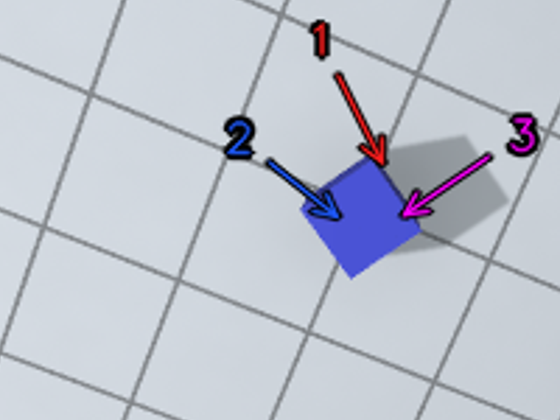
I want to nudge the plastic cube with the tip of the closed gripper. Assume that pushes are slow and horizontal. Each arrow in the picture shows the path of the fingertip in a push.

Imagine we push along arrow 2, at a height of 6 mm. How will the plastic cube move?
It slides, and turns counterclockwise by about 40° (seen from above).
